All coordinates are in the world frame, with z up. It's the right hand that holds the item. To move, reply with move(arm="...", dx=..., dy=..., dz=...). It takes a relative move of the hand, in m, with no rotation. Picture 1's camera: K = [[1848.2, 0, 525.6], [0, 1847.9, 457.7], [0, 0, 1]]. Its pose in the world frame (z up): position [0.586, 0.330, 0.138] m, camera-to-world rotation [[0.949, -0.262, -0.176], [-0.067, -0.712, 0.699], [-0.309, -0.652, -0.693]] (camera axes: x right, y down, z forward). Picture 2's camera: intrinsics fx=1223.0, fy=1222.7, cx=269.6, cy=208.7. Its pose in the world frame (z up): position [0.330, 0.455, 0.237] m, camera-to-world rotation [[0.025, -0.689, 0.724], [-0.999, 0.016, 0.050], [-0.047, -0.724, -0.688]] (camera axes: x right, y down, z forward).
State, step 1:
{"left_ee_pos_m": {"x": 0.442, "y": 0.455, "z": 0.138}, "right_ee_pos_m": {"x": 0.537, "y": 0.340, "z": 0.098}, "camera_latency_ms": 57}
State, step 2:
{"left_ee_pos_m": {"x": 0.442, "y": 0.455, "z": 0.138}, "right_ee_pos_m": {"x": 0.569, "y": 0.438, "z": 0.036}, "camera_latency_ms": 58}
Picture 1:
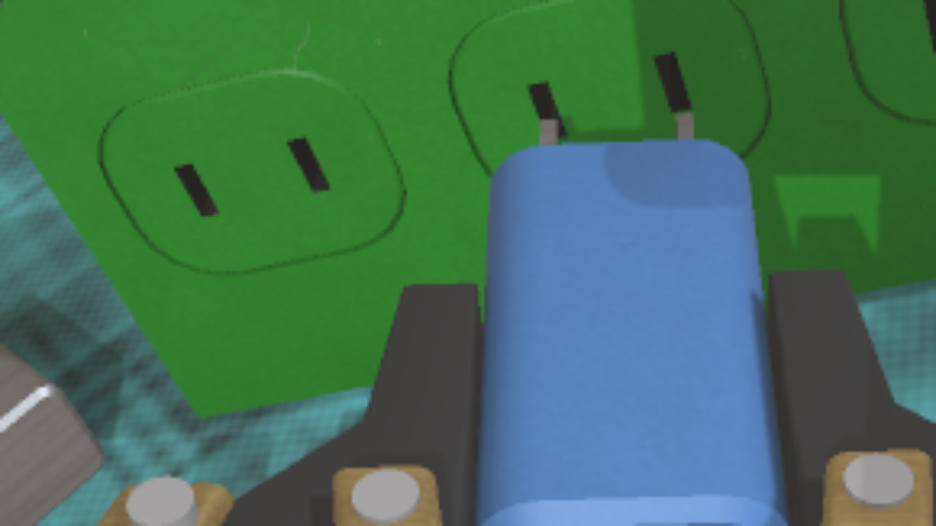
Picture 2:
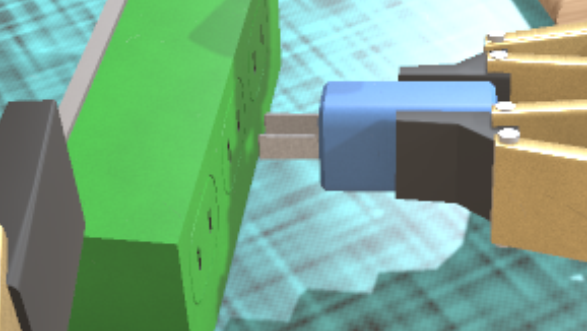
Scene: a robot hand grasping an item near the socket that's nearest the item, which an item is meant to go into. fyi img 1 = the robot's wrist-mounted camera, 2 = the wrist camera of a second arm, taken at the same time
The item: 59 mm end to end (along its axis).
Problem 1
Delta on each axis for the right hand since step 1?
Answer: {"x": 0.032, "y": 0.098, "z": -0.062}
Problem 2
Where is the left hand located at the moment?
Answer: {"x": 0.442, "y": 0.455, "z": 0.138}
